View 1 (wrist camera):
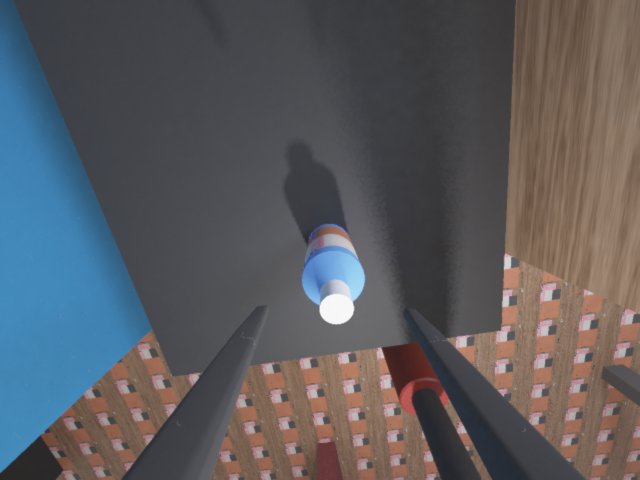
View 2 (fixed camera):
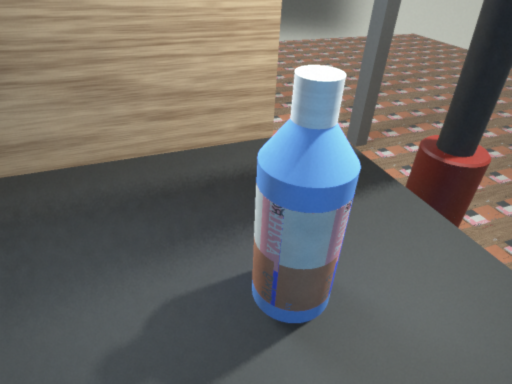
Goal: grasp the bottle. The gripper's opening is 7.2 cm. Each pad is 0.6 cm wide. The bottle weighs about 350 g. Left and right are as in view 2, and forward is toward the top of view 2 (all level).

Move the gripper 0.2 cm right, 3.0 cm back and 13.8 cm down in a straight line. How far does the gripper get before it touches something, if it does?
All the way
